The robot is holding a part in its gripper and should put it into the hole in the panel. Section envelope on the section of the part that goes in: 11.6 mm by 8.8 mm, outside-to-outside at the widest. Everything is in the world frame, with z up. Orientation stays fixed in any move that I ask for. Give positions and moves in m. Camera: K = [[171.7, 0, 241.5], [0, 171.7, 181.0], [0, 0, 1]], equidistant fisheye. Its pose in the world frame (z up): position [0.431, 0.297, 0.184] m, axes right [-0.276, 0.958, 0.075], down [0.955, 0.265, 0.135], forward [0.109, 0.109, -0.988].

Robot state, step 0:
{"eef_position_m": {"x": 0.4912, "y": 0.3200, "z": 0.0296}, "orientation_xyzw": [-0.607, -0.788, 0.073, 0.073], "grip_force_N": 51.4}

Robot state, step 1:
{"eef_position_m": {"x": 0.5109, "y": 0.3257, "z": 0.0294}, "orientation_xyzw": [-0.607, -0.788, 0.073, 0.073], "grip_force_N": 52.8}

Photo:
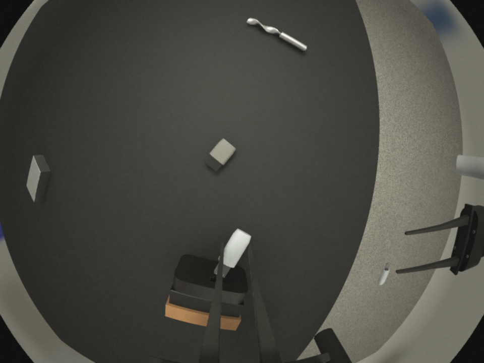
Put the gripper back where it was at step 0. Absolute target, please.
{"x": 0.4912, "y": 0.3200, "z": 0.0296}
